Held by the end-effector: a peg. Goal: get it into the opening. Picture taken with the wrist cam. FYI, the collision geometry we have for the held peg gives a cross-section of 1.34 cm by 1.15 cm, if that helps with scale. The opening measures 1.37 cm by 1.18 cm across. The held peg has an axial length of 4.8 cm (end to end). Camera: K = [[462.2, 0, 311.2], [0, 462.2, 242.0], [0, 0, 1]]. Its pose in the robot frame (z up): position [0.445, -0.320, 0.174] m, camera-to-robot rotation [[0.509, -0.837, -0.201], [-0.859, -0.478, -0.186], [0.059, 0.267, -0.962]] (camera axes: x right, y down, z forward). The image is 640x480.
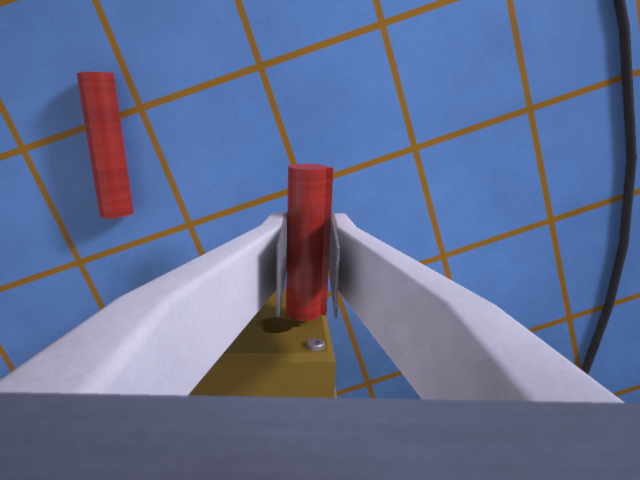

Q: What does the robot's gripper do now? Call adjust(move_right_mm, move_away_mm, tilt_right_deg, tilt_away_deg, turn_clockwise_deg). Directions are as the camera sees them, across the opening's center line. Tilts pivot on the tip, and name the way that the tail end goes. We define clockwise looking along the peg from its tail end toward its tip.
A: adjust(-9.1, -2.6, 0, 3, -3)
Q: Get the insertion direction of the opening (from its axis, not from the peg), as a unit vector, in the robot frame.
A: [-0.87, -0.49, 0.00]
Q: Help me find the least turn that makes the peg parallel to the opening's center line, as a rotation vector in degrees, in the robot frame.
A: [-2, 3, 0]
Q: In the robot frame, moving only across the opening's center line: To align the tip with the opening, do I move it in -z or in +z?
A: +z
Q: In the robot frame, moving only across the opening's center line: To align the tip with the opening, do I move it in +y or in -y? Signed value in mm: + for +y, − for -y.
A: 8
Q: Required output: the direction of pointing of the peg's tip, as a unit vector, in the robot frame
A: [-0.87, -0.48, -0.06]
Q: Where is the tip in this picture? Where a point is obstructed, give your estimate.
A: [303, 312]
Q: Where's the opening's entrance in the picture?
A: [275, 324]
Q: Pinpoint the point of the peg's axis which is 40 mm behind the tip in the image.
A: [306, 193]
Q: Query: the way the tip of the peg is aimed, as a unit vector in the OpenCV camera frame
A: [-0.03, 0.95, 0.32]
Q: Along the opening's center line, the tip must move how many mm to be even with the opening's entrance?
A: 3 mm
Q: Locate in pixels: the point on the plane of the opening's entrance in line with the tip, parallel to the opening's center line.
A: [303, 320]
